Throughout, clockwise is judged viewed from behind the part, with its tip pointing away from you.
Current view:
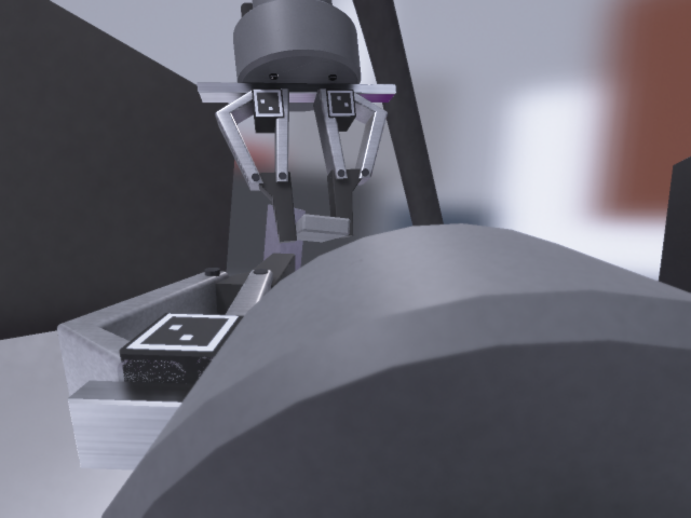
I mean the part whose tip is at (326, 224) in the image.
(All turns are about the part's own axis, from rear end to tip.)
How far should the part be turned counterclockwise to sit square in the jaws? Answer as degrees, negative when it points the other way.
-10
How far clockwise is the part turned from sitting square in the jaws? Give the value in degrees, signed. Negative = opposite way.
-10
